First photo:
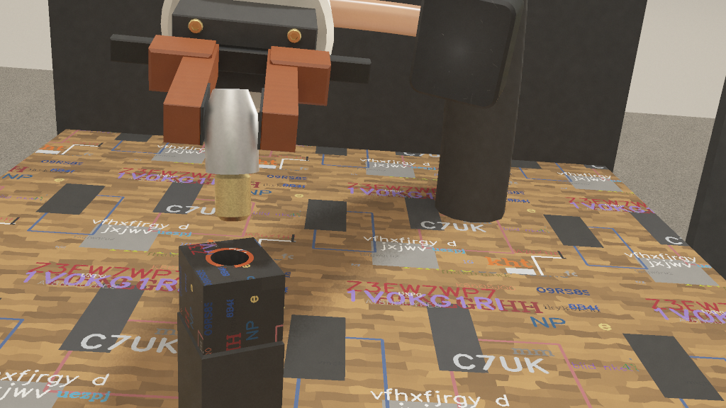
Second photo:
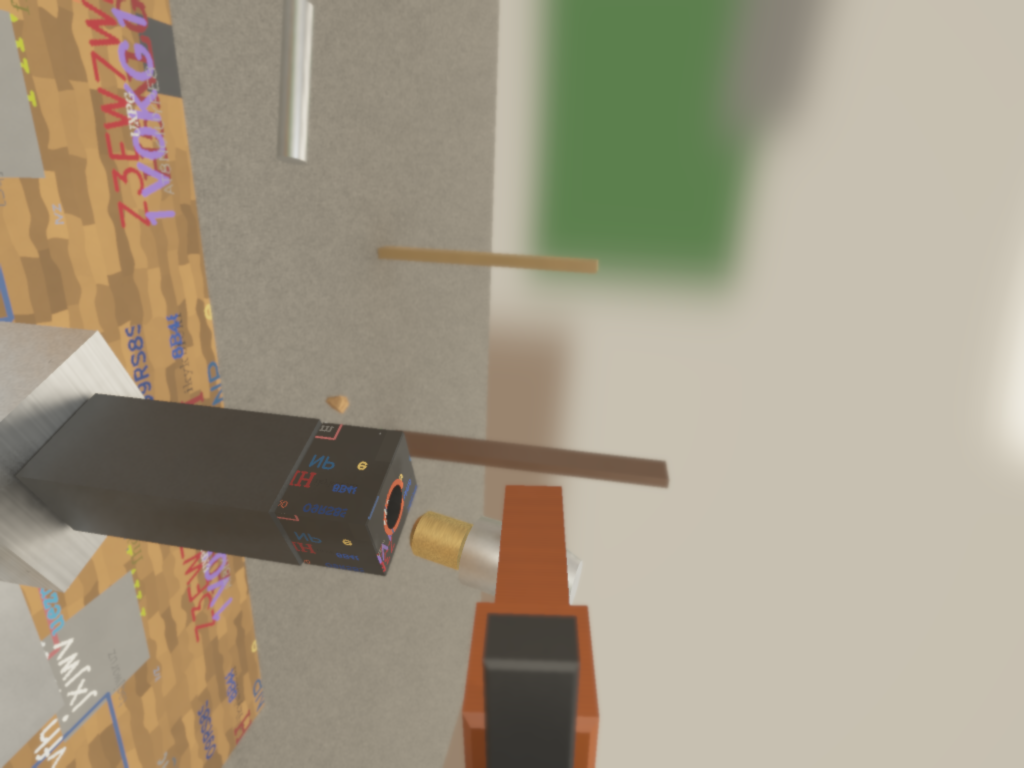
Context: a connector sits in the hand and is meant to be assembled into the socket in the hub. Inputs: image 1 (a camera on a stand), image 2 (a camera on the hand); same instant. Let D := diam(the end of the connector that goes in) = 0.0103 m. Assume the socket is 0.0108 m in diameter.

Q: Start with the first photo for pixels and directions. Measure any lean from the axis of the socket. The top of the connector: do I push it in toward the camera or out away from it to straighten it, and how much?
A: In toward the camera, 11.2 degrees

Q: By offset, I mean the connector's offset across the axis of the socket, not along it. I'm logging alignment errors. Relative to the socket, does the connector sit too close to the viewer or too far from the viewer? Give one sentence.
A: It sits too far from the viewer.

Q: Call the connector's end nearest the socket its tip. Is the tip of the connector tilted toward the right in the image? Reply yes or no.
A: yes

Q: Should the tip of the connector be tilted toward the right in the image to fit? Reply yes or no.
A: no

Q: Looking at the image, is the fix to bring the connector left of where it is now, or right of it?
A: The fix is to bring it left.

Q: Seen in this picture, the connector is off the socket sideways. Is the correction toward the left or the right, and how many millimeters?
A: Toward the left, 0.9 mm
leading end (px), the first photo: (233, 219)
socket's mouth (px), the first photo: (229, 257)
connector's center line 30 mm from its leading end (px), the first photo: (231, 115)
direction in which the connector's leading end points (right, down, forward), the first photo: [-0.01, 0.99, 0.17]
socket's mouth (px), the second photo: (394, 506)
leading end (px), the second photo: (417, 531)
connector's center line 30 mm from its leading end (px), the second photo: (542, 572)
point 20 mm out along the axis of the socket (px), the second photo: (474, 517)
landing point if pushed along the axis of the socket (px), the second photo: (381, 526)
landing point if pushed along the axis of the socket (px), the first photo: (233, 246)
